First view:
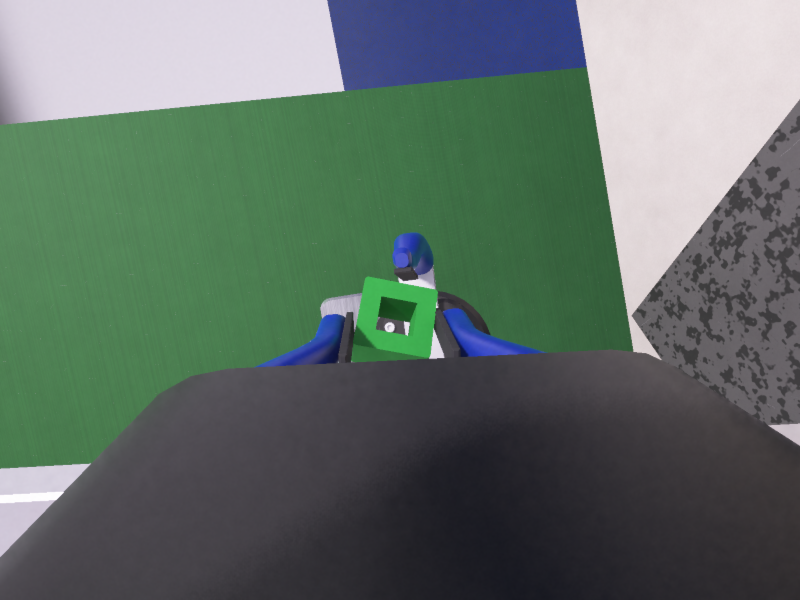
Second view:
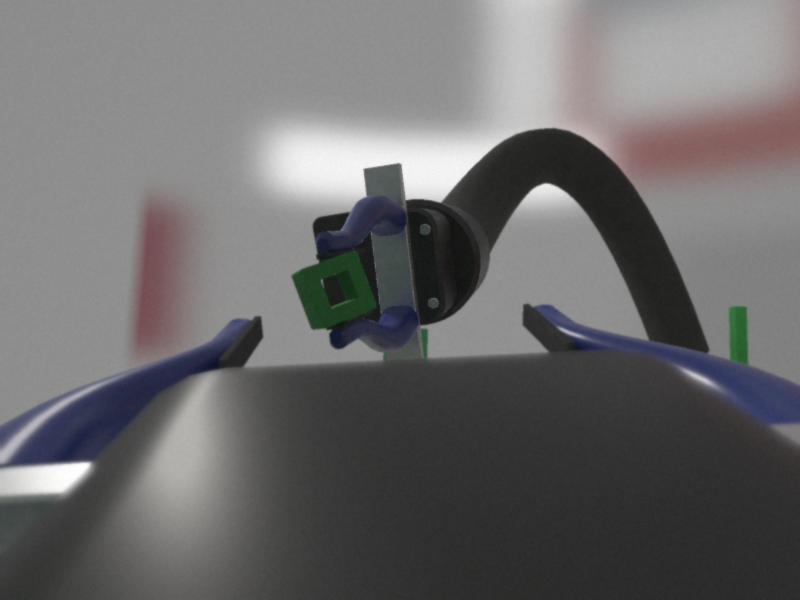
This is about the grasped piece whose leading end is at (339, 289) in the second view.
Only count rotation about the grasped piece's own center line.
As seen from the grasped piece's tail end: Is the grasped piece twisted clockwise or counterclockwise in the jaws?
Clockwise
